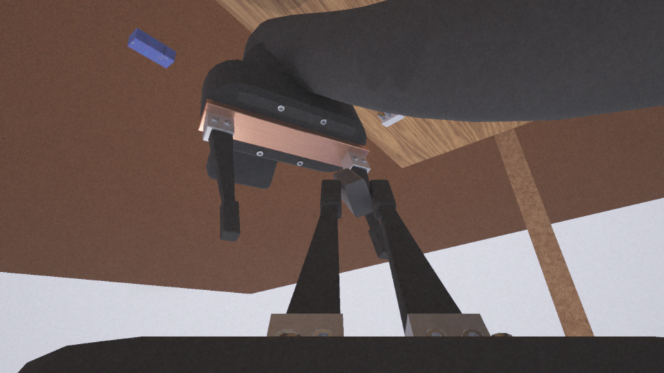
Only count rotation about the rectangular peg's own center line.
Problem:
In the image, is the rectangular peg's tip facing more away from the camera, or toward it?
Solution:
away
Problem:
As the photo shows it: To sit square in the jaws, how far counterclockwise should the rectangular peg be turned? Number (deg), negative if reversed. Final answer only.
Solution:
-20
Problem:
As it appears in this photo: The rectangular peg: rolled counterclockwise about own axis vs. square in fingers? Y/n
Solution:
yes
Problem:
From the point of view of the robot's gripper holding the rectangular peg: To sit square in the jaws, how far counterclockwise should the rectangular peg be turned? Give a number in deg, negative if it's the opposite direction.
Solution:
-20
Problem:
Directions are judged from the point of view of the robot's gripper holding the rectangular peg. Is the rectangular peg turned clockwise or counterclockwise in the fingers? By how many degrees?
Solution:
20° counterclockwise
